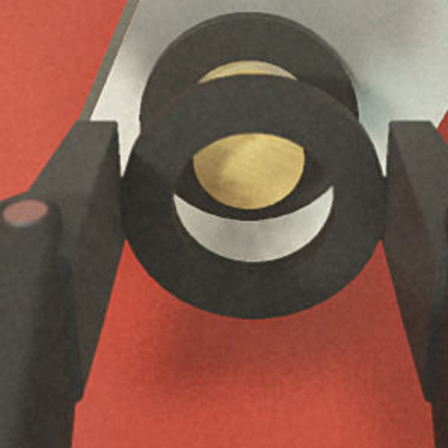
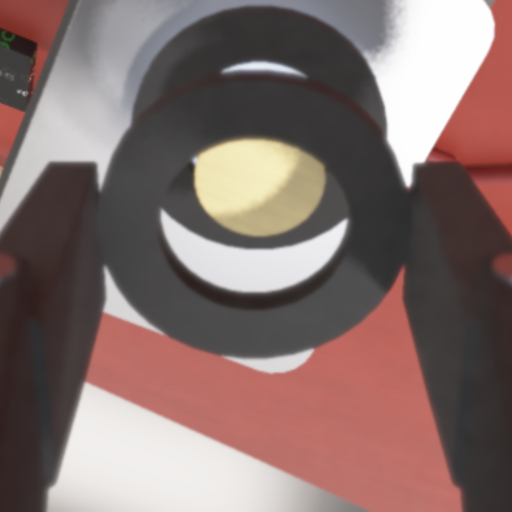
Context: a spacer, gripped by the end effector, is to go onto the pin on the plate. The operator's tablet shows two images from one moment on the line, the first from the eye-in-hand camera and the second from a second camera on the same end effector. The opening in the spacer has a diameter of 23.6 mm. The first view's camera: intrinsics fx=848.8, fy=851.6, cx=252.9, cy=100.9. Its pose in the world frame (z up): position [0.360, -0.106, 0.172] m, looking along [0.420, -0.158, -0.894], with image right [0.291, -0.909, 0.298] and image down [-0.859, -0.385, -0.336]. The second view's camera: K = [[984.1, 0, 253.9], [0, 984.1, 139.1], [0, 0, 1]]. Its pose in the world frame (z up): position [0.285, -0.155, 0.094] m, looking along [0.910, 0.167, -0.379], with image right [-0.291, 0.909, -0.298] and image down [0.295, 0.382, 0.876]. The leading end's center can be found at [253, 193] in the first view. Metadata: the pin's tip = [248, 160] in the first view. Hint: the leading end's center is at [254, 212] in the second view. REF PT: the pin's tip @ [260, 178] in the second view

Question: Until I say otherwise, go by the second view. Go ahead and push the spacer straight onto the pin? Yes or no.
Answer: Yes. It's lined up and straight, so push it straight on.
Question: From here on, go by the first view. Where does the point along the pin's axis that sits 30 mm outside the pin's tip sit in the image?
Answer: [247, 265]
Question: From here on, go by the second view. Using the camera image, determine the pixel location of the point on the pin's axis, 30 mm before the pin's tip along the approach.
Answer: [261, 300]
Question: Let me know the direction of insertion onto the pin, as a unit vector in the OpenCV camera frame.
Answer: [0.00, -0.40, 0.92]
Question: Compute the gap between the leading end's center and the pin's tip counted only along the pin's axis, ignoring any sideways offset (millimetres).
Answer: 10.4 mm
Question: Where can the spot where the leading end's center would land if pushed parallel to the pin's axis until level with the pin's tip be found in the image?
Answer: [254, 176]
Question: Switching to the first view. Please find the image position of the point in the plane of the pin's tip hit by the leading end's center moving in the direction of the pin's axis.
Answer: [253, 162]
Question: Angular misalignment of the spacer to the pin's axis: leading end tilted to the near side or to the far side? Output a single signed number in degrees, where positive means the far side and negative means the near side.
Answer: 0
